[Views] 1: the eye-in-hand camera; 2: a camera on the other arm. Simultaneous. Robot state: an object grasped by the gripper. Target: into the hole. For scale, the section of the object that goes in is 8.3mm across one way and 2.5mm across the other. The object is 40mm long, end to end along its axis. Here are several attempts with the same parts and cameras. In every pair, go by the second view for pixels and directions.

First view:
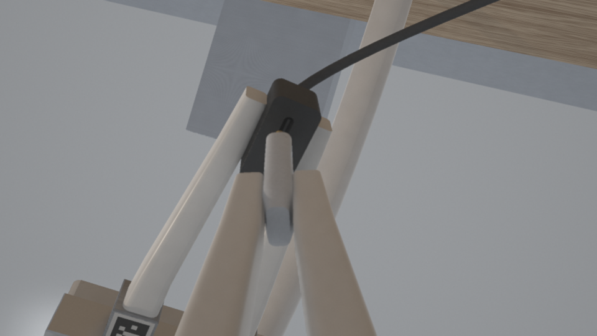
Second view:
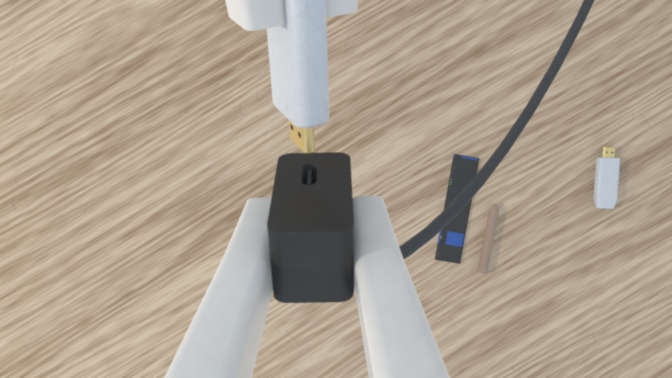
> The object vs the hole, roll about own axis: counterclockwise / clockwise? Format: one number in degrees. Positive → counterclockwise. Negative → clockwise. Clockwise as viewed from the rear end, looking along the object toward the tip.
+27
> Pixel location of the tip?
x=302, y=144
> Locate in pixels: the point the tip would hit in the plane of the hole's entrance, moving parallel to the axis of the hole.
x=304, y=177
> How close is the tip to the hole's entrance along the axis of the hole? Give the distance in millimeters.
7.3 mm

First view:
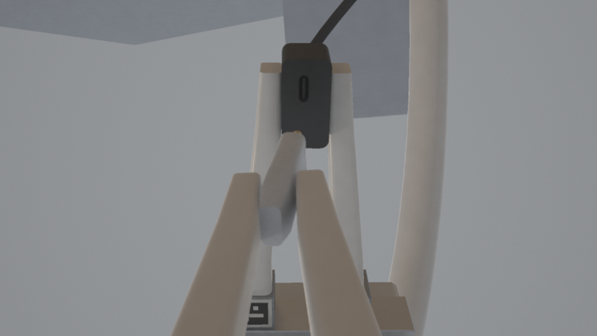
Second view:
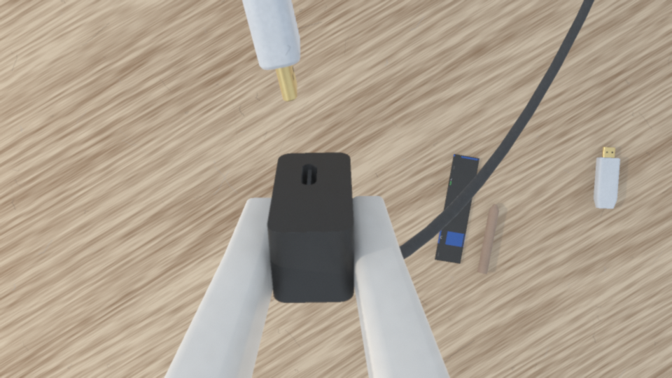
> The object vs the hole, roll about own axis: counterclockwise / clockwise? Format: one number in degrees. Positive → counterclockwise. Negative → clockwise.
+3
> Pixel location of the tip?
x=290, y=92
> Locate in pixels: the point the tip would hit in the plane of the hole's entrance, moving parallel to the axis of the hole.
x=296, y=194
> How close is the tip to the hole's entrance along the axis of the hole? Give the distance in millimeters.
20.8 mm

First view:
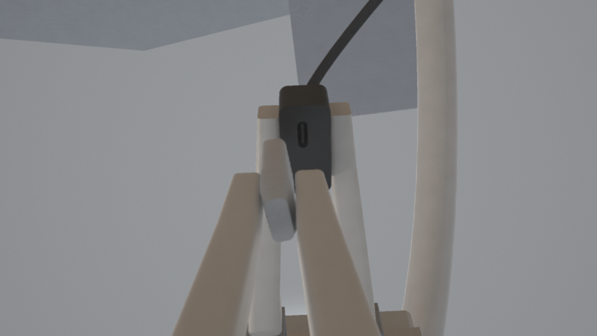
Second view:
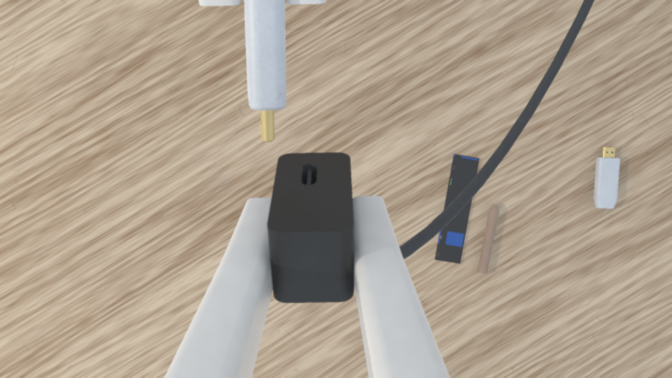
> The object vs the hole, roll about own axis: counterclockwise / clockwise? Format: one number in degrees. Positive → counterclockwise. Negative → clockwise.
+9
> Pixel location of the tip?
x=267, y=135
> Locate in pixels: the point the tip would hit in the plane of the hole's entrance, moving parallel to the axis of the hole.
x=270, y=176
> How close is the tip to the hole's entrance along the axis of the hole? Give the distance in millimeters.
9.2 mm

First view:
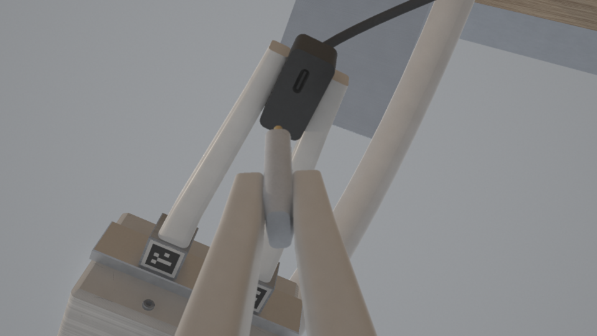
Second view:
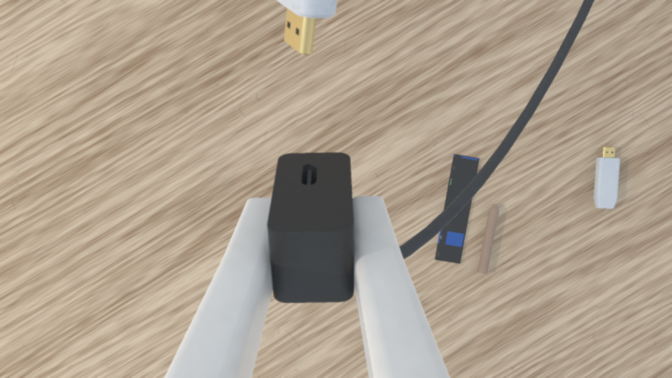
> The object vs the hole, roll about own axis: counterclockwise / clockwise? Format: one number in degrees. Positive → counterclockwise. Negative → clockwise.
+27
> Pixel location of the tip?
x=297, y=47
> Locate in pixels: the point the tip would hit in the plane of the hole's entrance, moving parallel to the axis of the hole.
x=305, y=191
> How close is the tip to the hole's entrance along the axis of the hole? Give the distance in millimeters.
28.5 mm

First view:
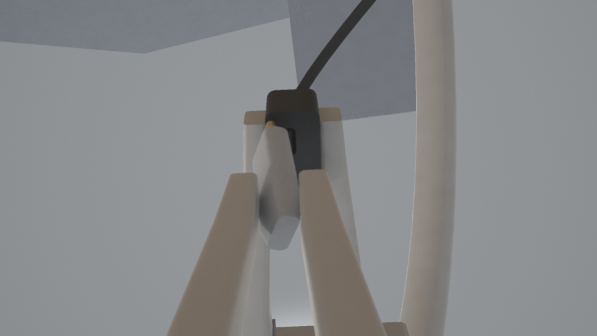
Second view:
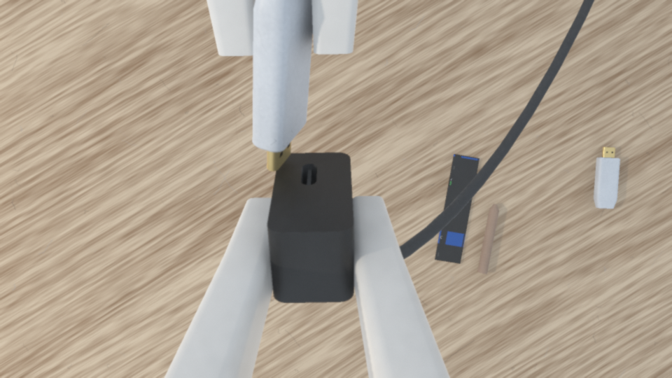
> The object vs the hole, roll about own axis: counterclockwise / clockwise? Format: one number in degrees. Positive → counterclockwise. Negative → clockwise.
-21
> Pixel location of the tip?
x=278, y=161
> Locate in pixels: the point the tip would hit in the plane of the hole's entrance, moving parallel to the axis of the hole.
x=279, y=165
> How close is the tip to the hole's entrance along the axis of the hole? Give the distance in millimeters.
1.1 mm
